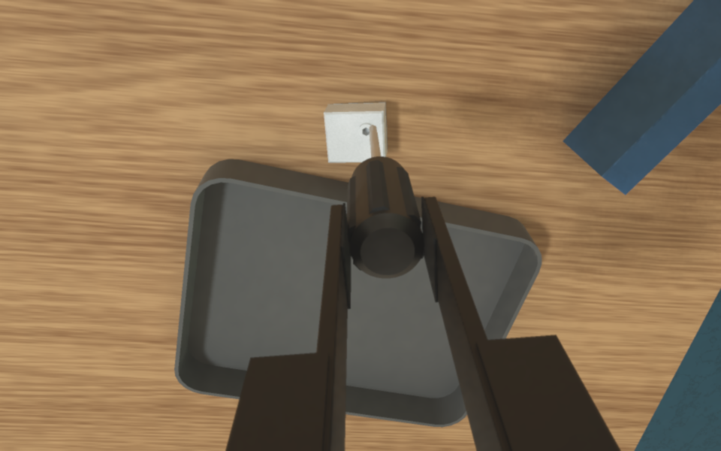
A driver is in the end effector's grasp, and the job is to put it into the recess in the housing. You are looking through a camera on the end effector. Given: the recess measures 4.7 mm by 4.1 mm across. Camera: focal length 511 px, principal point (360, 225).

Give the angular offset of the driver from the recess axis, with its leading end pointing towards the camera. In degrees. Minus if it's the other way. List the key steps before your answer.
Leading end at (372, 128)
50 mm back along its center line: (376, 162)
If it were straight, that would be at (362, 169)
The difference has a component of 10.2 px towards the camera
At about 2.28 px/mm, that's 10.2 / 2.28 = 4.5 mm
Its tail end leans asin(4.5 / 50) = 5° that way, so its leading end points away from the camera
Final answer: -5
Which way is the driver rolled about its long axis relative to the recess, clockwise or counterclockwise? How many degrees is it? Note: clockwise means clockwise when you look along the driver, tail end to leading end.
Hard to tell from this view: somewhere between 3 deg clockwise and 27 deg counterclockwise. I'd look again from closer, or from another side.
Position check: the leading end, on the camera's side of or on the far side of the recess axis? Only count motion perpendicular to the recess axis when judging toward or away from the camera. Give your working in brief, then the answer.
Leading end at (372, 128), recess at (366, 131)
Gap along the axis ≈ 13.0 mm
Pushed straight in, it lands at (375, 120)
Its miss has a component of 13.5 px towards the camera
Scale that way ≈ 1.86 px/mm
Offset = 13.5 / 1.86 = 7.3 mm
Final answer: camera's side
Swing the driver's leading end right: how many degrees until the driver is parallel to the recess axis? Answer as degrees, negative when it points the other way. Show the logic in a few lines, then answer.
Leading end at (372, 128)
50 mm back along its center line: (376, 162)
If it were straight, that would be at (362, 169)
The difference has a component of 12.3 px right
At about 2.47 px/mm, that's 12.3 / 2.47 = 5.0 mm
Its tail end leans asin(5.0 / 50) = 6° that way, so its leading end points left
Final answer: 6
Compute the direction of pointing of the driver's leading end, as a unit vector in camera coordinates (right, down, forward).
[-0.01, -0.44, 0.90]
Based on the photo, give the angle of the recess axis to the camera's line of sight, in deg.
20
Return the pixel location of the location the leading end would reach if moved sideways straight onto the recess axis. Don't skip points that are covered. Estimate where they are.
(363, 140)
